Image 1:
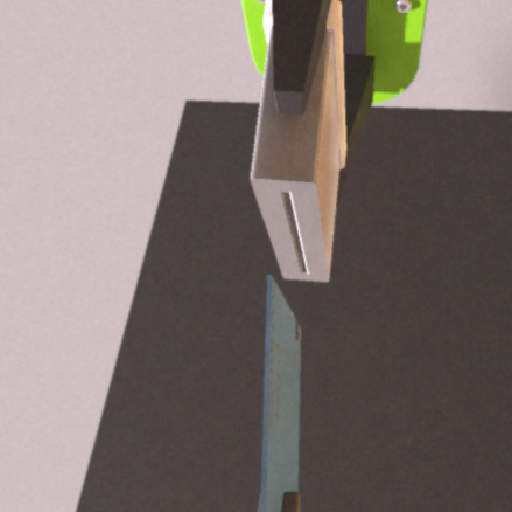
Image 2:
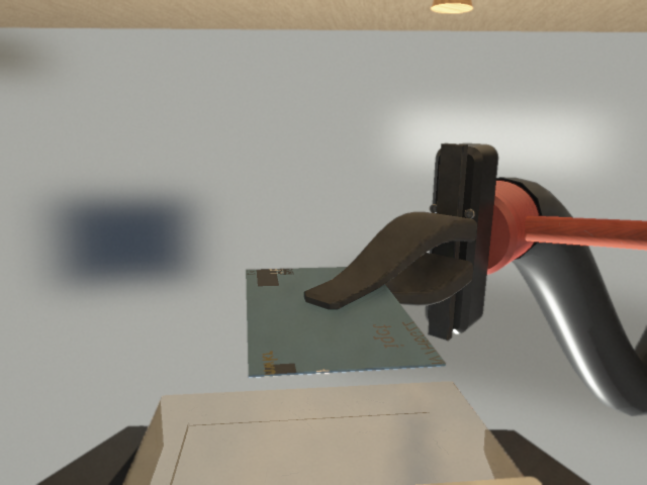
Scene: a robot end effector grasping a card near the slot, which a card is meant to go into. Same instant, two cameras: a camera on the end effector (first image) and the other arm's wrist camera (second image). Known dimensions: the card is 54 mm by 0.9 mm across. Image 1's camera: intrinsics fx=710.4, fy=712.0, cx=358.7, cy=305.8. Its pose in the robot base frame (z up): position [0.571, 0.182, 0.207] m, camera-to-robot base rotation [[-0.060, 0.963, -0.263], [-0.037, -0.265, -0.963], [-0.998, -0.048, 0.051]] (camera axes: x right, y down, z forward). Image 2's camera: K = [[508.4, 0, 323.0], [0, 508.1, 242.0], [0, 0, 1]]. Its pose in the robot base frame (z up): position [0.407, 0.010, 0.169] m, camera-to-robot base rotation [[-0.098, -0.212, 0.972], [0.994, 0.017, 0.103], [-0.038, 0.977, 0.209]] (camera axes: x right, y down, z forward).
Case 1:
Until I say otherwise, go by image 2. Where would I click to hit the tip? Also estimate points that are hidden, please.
(350, 370)

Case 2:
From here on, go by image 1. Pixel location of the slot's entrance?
(296, 239)

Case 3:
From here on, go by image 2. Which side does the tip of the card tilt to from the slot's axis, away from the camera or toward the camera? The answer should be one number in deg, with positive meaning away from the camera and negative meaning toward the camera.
5

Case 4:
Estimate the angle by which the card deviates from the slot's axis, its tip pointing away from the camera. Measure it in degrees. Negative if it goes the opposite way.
5

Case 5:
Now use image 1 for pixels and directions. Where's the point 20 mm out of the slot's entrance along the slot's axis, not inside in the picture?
(288, 319)

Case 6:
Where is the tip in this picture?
(286, 305)

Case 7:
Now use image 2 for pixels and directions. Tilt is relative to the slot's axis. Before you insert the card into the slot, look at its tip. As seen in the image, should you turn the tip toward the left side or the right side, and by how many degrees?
The left side, 2 degrees

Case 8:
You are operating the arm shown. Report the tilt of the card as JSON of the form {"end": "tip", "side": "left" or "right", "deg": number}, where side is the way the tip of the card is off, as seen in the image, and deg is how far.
{"end": "tip", "side": "right", "deg": 2}

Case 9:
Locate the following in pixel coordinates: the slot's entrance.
(311, 414)

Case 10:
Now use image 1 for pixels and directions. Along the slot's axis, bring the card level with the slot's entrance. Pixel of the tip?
(295, 221)

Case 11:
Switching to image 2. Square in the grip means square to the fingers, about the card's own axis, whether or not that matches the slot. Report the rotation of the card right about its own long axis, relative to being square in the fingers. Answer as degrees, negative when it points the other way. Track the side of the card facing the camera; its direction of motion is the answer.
1

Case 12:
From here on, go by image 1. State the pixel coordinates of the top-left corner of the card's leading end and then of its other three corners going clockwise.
(268, 276), (273, 276), (300, 326), (296, 326)

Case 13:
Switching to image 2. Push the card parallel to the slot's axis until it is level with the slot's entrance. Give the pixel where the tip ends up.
(363, 408)

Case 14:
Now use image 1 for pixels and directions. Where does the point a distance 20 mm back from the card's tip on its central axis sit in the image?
(284, 397)

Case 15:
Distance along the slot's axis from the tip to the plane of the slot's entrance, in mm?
19.8 mm

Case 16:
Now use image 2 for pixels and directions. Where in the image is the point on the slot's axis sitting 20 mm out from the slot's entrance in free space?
(305, 375)

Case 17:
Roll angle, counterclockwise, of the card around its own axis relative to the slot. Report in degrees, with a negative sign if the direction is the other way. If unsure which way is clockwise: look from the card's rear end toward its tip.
1

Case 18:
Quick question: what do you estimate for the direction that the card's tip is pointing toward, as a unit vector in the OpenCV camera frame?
[0.15, 0.27, -0.95]

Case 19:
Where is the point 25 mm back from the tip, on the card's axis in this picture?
(334, 330)

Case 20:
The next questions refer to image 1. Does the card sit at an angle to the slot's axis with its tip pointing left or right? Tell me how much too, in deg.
5° left

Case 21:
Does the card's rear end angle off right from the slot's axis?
yes
